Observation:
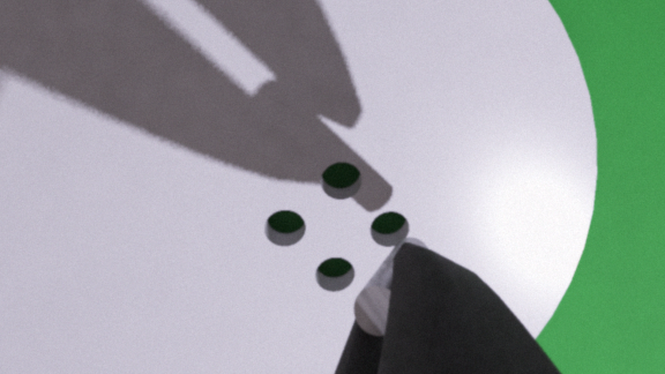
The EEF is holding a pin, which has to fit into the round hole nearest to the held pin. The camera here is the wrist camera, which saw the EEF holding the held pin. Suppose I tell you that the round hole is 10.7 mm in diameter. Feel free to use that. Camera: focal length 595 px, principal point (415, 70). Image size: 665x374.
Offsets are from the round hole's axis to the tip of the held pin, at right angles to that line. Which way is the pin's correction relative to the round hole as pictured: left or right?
Left
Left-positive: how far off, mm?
-3.9 mm
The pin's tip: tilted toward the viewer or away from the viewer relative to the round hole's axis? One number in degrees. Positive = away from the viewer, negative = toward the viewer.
19
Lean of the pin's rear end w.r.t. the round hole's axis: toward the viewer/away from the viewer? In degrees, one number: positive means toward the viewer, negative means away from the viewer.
19
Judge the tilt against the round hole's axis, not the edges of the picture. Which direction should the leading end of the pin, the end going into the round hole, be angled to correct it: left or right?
left
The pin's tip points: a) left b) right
b
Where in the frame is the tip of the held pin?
(411, 256)
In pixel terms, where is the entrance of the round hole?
(389, 229)
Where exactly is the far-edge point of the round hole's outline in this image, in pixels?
(393, 246)
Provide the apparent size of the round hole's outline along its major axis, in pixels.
40
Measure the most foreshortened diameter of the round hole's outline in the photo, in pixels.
35
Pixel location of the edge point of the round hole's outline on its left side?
(370, 234)
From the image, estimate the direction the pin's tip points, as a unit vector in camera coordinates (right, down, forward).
[0.19, -0.01, 0.98]
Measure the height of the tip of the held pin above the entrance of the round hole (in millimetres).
14.5
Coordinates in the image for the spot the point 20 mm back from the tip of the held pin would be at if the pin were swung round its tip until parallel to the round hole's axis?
(424, 309)
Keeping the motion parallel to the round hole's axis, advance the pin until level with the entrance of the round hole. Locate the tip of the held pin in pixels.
(404, 226)
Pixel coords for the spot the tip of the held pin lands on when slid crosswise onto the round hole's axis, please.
(395, 259)
